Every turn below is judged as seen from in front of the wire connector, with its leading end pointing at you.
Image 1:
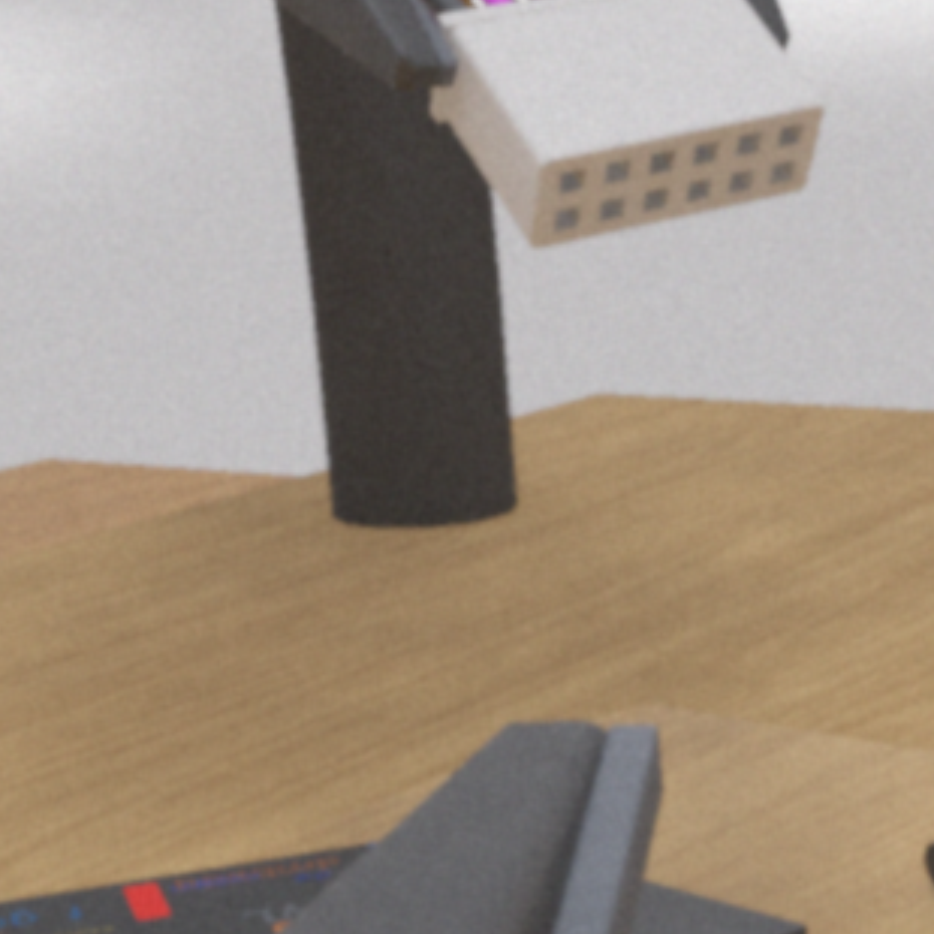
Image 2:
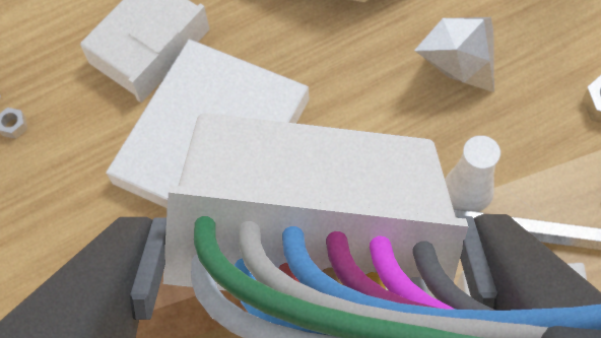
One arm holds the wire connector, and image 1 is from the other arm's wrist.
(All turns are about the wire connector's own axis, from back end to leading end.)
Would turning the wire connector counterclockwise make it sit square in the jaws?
no
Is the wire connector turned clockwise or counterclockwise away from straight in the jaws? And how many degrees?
8° counterclockwise
